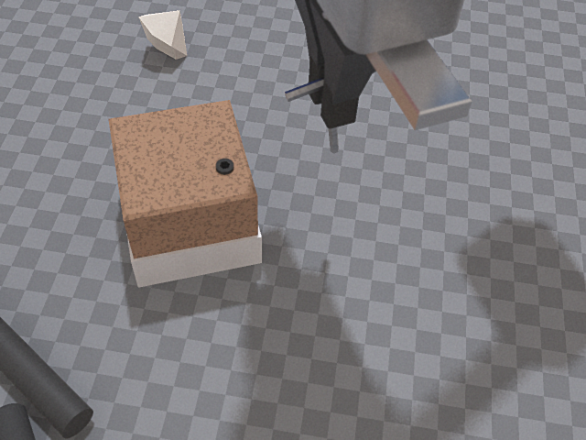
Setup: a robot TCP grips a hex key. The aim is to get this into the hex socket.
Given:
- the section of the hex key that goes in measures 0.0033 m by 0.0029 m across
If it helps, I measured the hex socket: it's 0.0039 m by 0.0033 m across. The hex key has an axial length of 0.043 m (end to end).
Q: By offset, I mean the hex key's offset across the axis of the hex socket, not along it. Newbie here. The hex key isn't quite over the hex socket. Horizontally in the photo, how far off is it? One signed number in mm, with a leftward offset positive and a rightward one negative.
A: -39.7 mm
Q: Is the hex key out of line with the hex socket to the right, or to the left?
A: right
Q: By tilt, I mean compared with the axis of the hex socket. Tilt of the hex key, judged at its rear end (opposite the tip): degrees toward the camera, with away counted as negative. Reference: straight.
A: 10°
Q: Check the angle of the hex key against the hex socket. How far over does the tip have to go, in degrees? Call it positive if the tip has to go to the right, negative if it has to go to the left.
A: -7°
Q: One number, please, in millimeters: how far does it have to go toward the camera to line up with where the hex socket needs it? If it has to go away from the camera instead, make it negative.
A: +8.6 mm
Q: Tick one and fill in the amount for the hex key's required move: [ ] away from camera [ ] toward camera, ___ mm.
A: Toward camera, 8.6 mm
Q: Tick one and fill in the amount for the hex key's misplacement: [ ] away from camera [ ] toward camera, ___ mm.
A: Away from camera, 8.6 mm
